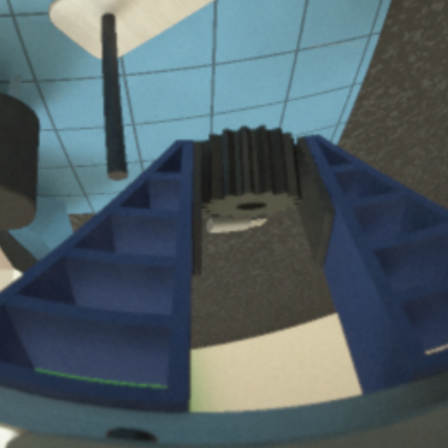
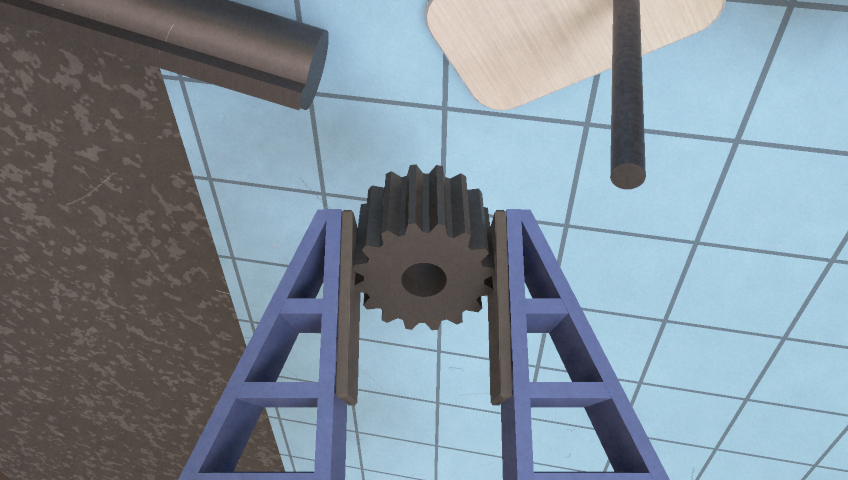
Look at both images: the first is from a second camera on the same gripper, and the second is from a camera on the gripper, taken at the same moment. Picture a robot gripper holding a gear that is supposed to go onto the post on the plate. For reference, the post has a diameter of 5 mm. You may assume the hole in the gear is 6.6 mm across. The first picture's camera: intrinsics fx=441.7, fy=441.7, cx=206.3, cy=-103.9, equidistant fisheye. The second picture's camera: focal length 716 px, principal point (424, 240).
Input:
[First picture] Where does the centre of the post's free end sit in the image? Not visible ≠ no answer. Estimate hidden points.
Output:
(118, 176)
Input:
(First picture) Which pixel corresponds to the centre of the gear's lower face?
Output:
(247, 144)
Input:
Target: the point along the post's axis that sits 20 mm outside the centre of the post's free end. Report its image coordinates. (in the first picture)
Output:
(126, 251)
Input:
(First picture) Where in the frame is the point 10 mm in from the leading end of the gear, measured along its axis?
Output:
(250, 185)
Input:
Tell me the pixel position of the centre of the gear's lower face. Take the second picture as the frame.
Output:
(424, 218)
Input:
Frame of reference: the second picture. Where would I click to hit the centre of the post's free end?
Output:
(627, 176)
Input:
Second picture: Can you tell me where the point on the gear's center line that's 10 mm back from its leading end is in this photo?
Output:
(424, 258)
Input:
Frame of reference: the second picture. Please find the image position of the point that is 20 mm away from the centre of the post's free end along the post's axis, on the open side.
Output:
(628, 278)
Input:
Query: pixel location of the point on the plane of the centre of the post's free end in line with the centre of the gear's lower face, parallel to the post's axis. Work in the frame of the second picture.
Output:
(426, 207)
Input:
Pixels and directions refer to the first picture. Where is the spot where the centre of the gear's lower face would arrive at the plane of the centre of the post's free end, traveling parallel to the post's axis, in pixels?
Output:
(244, 135)
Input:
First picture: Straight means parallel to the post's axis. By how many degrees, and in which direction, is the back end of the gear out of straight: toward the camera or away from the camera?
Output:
8°, away from the camera
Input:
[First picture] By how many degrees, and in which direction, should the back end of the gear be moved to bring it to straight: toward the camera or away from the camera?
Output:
8°, toward the camera
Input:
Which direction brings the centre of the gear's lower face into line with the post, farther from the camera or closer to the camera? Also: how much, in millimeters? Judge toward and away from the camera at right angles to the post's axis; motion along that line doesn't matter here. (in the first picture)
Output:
farther, 10.0 mm
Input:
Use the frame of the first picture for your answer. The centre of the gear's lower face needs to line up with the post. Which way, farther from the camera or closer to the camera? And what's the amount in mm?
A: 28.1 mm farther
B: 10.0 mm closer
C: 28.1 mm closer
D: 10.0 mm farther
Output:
D
